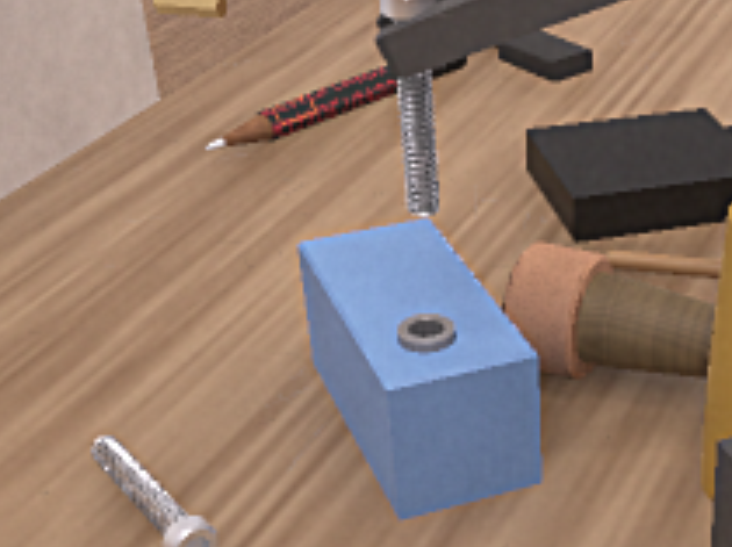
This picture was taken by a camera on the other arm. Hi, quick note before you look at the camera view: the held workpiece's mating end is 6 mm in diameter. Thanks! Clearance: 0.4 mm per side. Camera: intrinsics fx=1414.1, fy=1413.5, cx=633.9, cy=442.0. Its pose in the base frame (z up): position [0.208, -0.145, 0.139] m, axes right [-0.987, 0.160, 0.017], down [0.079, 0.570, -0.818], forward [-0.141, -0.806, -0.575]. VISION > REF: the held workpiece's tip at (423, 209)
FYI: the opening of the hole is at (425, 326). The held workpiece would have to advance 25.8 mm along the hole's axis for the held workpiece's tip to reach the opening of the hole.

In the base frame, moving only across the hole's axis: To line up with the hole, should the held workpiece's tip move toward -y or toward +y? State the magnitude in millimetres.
3.6 mm -y
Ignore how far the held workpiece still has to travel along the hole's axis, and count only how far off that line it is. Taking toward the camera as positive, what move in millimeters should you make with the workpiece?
-3.6 mm
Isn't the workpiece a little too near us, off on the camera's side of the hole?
Yes
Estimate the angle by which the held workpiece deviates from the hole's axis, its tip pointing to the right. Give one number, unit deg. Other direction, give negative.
0
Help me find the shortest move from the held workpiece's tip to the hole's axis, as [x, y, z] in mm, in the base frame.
[1.2, -3.6, 0.0]
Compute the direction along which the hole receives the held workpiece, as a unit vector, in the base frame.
[0.00, 0.00, -1.00]
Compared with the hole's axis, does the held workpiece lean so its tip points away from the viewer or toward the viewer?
Away
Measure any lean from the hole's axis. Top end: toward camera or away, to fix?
away
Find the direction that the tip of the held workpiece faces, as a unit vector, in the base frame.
[0.00, -0.05, -1.00]
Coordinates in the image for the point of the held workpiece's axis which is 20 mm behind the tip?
(416, 103)
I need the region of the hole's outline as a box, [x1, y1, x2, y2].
[407, 317, 444, 335]
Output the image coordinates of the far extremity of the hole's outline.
(425, 317)
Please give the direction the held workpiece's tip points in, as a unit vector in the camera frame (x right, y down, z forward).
[-0.03, 0.79, 0.62]
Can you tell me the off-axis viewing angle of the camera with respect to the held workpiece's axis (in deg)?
61
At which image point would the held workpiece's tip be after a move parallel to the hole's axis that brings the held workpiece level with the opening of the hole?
(433, 335)
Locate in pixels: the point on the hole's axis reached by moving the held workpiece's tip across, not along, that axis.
(415, 201)
